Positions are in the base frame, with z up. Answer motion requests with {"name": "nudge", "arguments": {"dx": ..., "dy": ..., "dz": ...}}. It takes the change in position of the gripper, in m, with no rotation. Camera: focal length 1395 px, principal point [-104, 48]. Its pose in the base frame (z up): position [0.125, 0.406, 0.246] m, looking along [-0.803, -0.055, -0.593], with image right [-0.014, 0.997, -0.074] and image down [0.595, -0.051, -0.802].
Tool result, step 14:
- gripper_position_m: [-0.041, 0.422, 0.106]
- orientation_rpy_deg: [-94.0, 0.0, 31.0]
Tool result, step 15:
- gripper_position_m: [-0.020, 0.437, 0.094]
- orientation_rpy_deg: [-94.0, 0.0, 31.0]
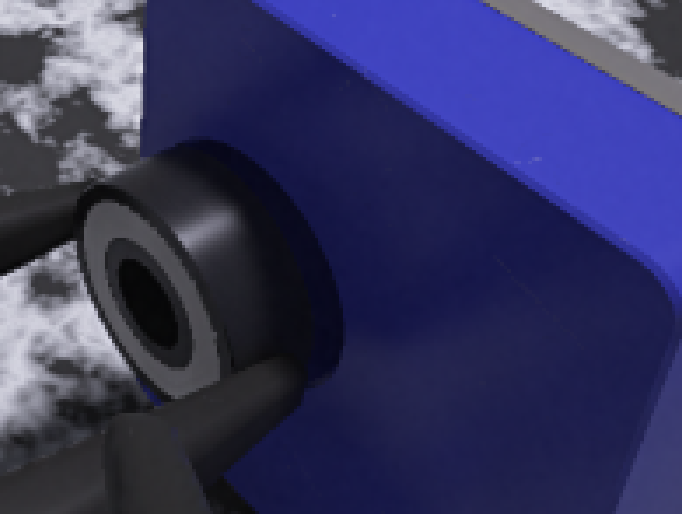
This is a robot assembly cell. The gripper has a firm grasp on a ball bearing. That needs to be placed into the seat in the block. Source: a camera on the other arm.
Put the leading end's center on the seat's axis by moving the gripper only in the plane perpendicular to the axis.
{"name": "nudge", "arguments": {"dx": 0.002, "dy": 0.001, "dz": 0.001}}
